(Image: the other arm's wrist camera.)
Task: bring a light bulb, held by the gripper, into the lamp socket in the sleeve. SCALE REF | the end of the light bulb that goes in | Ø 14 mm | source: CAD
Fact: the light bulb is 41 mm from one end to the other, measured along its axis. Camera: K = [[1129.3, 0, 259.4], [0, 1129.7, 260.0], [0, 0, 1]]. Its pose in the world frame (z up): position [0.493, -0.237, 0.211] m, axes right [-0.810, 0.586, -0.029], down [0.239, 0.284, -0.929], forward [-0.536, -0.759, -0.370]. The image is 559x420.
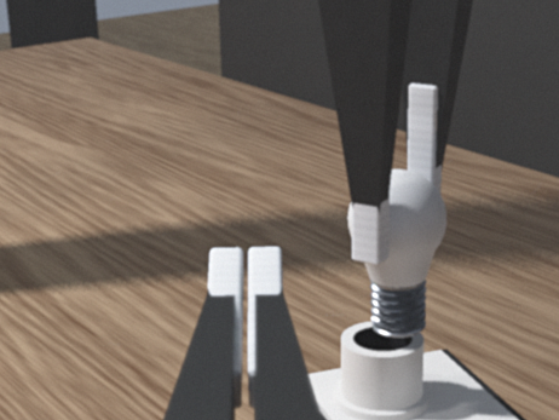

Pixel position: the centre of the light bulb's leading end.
(398, 325)
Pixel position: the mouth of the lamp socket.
(382, 338)
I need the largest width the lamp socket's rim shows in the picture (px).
60
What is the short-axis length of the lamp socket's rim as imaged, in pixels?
26
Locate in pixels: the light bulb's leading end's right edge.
(425, 325)
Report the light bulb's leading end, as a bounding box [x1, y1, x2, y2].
[372, 313, 425, 338]
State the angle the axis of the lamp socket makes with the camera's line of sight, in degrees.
64
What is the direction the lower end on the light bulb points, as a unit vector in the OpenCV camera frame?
[0.06, 0.91, 0.41]
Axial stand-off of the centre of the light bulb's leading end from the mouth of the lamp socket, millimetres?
3.6 mm
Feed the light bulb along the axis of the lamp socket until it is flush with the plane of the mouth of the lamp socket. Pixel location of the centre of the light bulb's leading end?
(398, 338)
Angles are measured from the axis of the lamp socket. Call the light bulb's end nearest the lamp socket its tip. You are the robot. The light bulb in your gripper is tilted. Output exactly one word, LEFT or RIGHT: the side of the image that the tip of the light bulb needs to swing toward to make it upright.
LEFT
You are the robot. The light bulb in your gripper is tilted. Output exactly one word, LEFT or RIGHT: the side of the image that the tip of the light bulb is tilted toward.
RIGHT
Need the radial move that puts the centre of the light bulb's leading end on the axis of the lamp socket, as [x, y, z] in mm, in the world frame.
[3.1, -2.6, 0.0]
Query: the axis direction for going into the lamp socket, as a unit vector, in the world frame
[0.00, 0.00, -1.00]
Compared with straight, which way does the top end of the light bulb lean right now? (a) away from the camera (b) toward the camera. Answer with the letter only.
b
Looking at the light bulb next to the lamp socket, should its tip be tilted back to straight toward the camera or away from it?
Its tip should be tilted back toward the camera.
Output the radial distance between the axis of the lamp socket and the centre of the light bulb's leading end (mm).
4.1
